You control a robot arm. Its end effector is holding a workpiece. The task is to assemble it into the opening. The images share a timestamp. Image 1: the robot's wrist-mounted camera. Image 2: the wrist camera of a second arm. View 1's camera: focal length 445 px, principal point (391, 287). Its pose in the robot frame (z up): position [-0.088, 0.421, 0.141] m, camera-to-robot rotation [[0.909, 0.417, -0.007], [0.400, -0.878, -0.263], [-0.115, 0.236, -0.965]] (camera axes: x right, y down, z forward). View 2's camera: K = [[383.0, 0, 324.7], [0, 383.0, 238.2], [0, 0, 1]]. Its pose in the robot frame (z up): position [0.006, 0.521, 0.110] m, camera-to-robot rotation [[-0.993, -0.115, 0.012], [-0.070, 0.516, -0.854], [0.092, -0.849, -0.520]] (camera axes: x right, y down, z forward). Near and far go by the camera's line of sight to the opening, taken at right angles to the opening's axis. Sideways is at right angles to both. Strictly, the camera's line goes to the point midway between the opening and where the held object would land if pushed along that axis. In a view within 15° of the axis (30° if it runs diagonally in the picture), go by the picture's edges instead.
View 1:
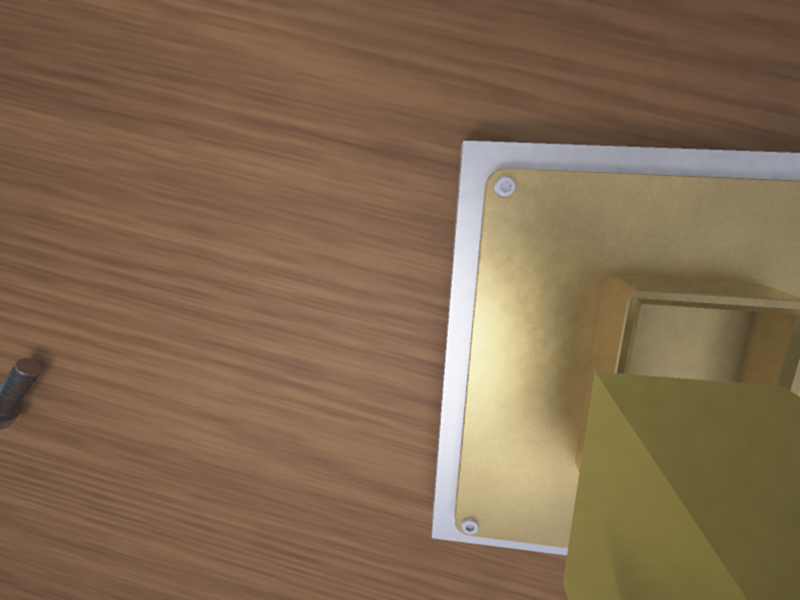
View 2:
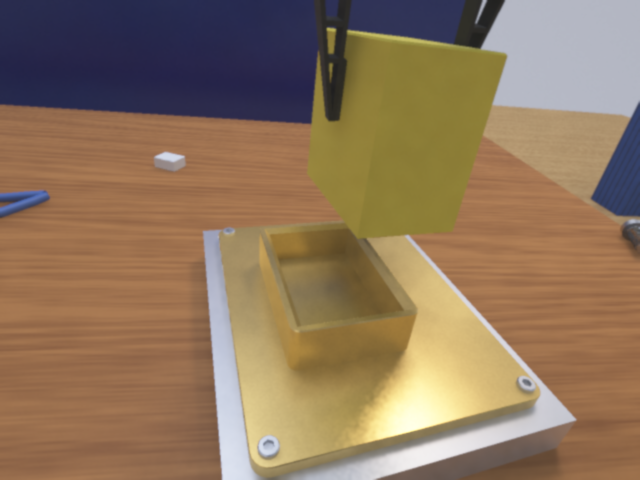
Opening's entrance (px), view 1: (698, 414)
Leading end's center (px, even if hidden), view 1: (661, 491)
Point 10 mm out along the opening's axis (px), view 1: (719, 434)
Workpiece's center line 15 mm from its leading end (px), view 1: (693, 541)
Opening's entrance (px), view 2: (329, 264)
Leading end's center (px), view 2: (371, 200)
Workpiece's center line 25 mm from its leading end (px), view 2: (382, 141)
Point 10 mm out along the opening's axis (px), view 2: (332, 243)
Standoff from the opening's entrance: 23.7 mm
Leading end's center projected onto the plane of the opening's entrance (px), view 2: (363, 248)
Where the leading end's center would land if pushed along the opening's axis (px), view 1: (622, 435)
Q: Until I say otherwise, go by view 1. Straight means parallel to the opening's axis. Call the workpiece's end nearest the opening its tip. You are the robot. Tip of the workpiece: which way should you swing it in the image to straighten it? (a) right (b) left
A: b
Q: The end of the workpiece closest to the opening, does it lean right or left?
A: It leans right.
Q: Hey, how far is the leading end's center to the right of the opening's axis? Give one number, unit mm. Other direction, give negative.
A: -19.6
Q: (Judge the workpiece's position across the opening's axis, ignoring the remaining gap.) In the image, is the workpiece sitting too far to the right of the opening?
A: No
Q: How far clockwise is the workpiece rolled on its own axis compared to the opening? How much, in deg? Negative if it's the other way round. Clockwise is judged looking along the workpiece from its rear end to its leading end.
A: -1
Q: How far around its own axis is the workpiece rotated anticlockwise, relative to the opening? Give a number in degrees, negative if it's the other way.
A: 1
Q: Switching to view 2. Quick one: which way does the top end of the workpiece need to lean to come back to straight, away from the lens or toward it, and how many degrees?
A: Toward the lens, 2°
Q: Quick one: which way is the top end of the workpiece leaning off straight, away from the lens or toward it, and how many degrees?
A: Away from the lens, 2°
